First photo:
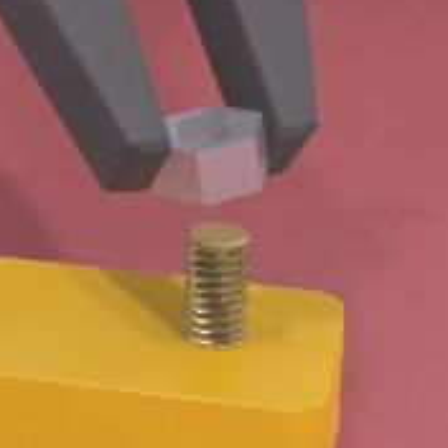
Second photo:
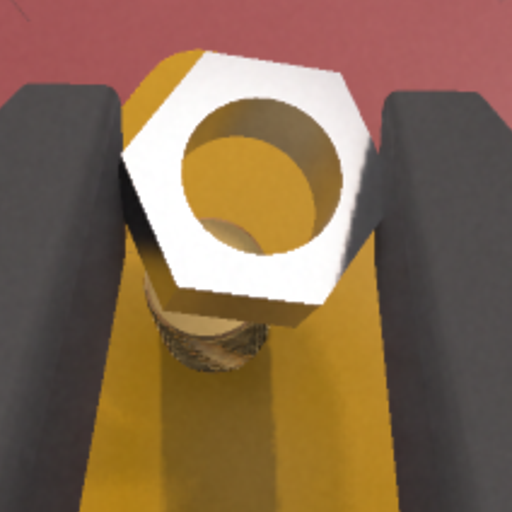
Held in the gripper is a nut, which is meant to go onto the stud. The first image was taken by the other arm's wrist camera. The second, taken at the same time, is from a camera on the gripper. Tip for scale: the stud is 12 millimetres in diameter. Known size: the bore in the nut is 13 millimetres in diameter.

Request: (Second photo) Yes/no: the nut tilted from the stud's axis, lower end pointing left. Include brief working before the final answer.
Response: Lower end at (240, 208)
10 mm back along its center line: (261, 175)
If it were straight, that would be at (238, 175)
The difference has a component of 23.3 px right
At about 12.73 px/mm, that's 23.3 / 12.73 = 1.8 mm
Its tail end leans asin(1.8 / 10) = 10° that way, so its lower end points left
=> yes

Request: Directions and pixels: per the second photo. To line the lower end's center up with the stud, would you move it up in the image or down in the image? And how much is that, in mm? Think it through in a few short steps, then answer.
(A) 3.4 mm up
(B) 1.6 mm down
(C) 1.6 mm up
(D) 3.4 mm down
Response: Lower end at (240, 208), stud at (206, 277)
Gap along the axis ≈ 11.5 mm
Pushed straight on, it lands at (242, 241)
Its miss has a component of 35.5 px up in the image
Scale that way ≈ 10.59 px/mm
Offset = 35.5 / 10.59 = 3.4 mm
=> D
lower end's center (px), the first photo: (212, 180)
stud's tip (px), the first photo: (218, 232)
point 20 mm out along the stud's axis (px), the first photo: (222, 127)
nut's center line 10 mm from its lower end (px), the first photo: (205, 128)
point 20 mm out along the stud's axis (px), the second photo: (197, 221)
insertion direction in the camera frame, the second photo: [-0.02, 0.35, 0.94]
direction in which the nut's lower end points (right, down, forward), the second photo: [-0.20, 0.34, 0.92]
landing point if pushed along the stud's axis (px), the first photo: (210, 241)

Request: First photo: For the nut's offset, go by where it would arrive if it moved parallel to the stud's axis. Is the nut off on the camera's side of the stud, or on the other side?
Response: the camera's side

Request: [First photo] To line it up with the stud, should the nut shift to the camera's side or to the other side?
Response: the other side
